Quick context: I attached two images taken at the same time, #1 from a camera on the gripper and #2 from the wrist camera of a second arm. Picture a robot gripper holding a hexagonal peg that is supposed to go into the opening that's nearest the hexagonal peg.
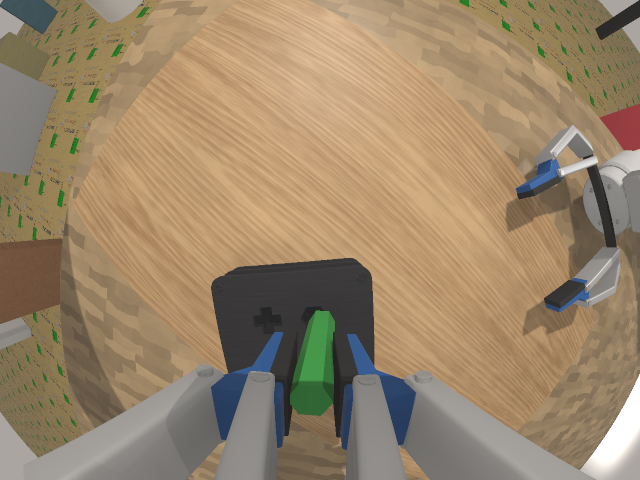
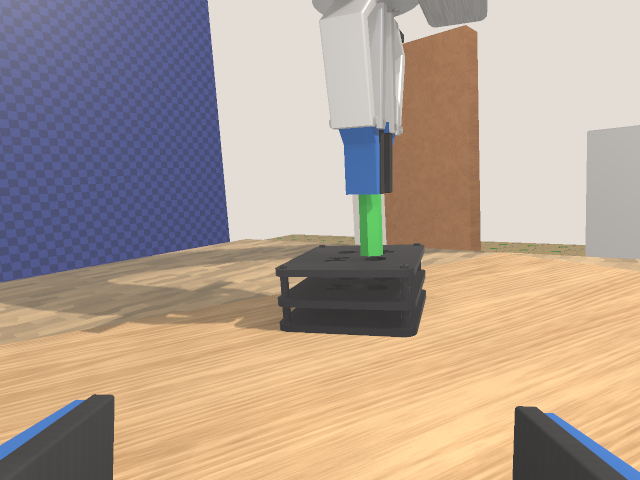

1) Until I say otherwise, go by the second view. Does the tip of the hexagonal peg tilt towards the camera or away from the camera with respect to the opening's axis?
towards
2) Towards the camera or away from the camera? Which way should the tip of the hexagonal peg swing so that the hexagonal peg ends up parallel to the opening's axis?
away
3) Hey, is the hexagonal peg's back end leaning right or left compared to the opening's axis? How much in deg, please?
1 degree right
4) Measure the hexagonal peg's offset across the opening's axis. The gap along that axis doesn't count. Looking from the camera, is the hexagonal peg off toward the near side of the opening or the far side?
Near side
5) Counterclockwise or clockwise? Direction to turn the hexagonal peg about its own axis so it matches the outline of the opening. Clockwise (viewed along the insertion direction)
counterclockwise
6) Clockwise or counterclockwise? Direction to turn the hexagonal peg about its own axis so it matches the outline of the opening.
counterclockwise
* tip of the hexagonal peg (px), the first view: [322, 321]
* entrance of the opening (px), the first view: [314, 318]
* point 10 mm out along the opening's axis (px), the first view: [314, 324]
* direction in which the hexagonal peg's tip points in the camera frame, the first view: [0.07, -0.06, 1.00]
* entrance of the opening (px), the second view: [375, 258]
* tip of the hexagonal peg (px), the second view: [371, 255]
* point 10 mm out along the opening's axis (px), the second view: [374, 242]
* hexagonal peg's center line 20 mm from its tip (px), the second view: [370, 222]
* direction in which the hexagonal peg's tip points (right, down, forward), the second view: [0.04, 1.00, 0.06]
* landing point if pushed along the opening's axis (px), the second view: [372, 260]
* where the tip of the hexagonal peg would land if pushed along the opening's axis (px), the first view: [322, 319]
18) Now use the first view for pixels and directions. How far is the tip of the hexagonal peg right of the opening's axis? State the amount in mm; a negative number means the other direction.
4.2
